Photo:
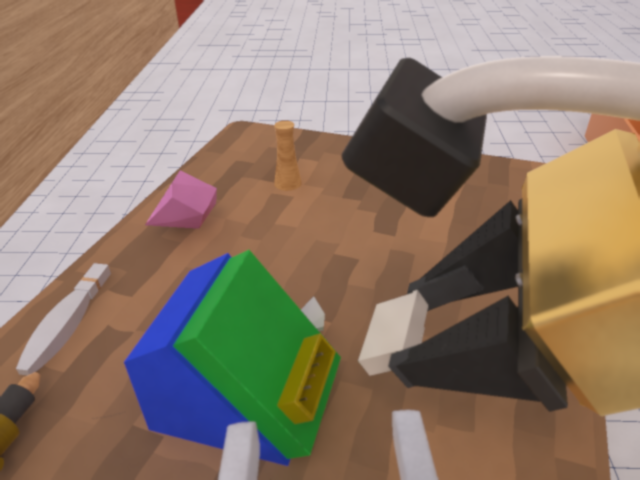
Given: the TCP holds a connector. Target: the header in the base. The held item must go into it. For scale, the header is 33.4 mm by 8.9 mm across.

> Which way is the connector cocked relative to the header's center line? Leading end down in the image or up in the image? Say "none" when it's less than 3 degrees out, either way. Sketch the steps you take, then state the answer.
Leading end at (372,338)
20 mm back along its center line: (414,326)
If it were straight, that would be at (415,326)
The difference has a component of 0.5 px down in the image
At about 2.6 px/mm, that's 0.5 / 2.6 = 0.2 mm
Its back end leans asin(0.2 / 20) = 1° that way, so its leading end points up in the image
Answer: none
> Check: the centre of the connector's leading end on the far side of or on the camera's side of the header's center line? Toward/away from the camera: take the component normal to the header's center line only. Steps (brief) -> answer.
Leading end at (372,338), header at (317,374)
Gap along the axis ≈ 23.9 mm
Pushed straight in, it lands at (327,351)
Its miss has a component of 16.0 px away from the camera
Scale that way ≈ 1.39 px/mm
Offset = 16.0 / 1.39 = 11.5 mm
Answer: Far side
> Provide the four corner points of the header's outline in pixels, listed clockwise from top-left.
(321,338), (333,351), (311,414), (298,400)
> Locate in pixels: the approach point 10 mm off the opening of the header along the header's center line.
(336,369)
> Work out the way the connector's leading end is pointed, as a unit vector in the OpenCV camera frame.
[-0.77, 0.33, 0.55]
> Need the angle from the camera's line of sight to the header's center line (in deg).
53 degrees
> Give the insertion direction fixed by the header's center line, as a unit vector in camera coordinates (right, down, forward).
[-0.77, 0.34, 0.53]
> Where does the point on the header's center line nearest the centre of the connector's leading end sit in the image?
(364,362)
